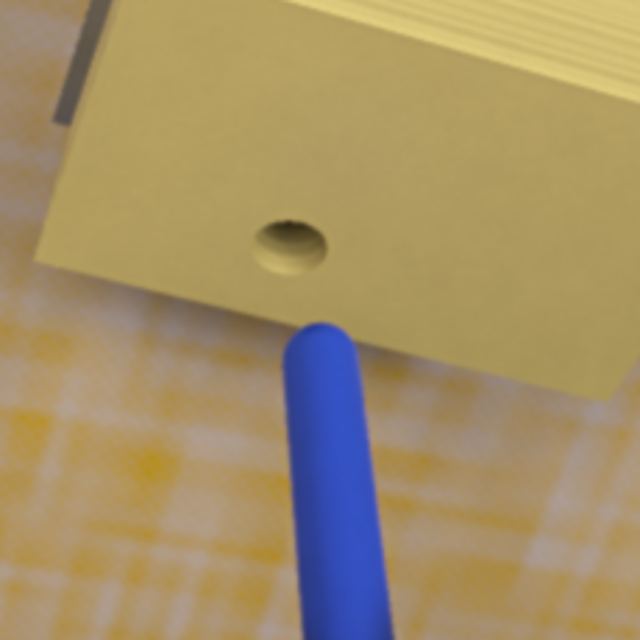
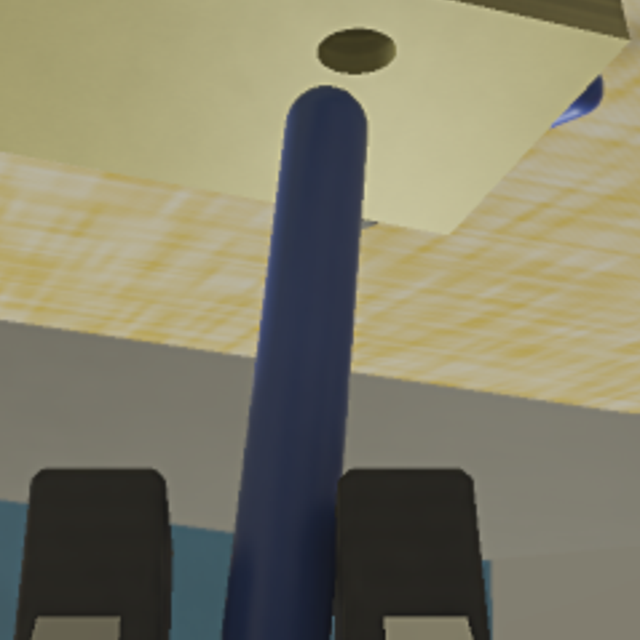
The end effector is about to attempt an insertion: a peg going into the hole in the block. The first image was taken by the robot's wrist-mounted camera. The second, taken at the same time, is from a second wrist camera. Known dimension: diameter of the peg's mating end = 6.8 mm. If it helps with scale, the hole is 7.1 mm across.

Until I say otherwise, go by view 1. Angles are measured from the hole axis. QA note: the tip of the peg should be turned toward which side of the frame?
Right
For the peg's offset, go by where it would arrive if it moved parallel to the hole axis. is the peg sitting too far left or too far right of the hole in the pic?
too far right
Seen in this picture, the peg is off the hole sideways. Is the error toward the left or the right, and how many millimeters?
Toward the right, 3.0 mm
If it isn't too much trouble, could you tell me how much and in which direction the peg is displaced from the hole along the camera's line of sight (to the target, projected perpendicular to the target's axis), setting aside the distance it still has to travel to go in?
3.4 mm away from the camera
